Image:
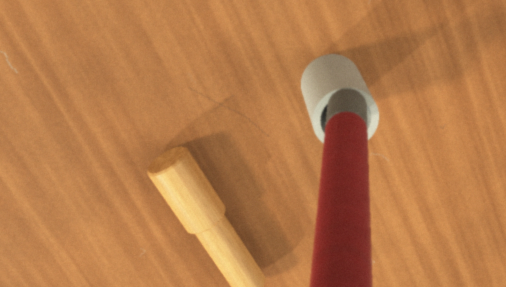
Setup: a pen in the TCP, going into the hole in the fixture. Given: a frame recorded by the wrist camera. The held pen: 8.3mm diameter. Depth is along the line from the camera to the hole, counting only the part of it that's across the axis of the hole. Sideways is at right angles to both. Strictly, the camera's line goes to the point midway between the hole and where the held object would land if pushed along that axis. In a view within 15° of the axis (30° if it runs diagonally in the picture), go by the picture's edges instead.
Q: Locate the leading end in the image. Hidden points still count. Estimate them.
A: (347, 105)

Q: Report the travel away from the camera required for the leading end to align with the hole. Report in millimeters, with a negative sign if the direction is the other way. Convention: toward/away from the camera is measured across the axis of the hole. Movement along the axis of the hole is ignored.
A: 3

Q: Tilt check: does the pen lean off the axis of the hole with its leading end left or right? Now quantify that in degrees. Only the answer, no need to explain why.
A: 8° right

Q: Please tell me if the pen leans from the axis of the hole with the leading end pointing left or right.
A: right

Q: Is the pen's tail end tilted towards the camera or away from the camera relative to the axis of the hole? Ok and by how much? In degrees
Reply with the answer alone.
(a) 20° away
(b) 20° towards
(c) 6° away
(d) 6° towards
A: d

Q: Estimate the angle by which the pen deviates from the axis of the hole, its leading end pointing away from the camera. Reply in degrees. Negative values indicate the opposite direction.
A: 6

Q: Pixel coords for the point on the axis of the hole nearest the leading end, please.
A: (346, 120)

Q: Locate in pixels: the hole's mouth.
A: (345, 119)

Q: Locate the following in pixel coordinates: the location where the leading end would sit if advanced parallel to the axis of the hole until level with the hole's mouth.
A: (346, 104)

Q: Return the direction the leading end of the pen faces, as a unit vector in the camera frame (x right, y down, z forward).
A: [0.06, -0.43, 0.90]

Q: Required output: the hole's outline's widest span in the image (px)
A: 52

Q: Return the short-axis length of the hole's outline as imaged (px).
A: 47

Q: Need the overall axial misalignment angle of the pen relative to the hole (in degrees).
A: 10
